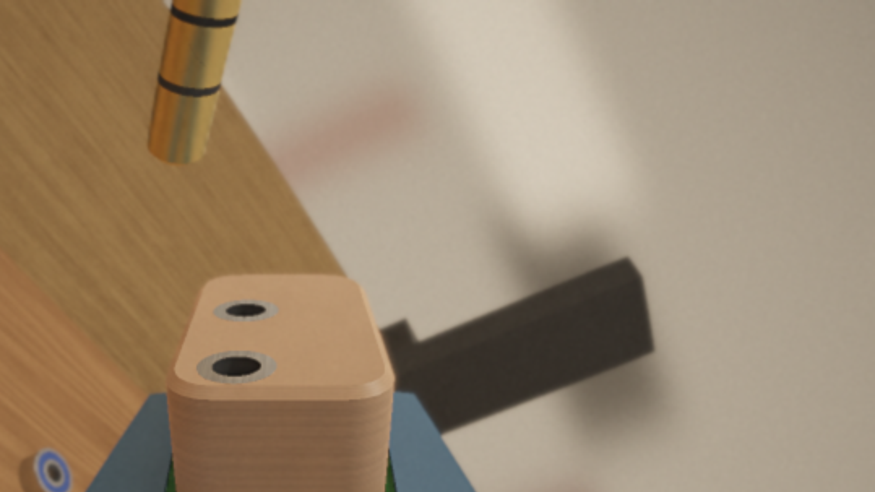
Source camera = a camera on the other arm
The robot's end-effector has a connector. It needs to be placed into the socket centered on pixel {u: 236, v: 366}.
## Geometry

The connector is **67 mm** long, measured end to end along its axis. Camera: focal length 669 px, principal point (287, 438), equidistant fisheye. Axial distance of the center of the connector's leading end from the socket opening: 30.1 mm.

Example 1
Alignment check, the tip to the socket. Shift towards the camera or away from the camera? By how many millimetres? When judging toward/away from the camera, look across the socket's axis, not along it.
10.4 mm away
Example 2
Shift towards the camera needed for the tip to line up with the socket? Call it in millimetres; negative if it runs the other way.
-10.4
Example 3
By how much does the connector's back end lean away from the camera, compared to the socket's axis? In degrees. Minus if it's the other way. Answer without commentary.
-27
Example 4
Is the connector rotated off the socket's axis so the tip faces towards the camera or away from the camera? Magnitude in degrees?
27° away
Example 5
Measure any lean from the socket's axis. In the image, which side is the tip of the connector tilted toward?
Left
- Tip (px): (174, 154)
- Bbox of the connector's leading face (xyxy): [154, 143, 194, 166]
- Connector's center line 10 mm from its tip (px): (190, 73)
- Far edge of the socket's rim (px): (235, 356)
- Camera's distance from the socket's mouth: 9.2 cm
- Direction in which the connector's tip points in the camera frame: [-0.26, 0.54, 0.80]
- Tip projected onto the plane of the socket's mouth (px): (189, 404)
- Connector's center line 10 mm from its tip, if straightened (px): (171, 63)
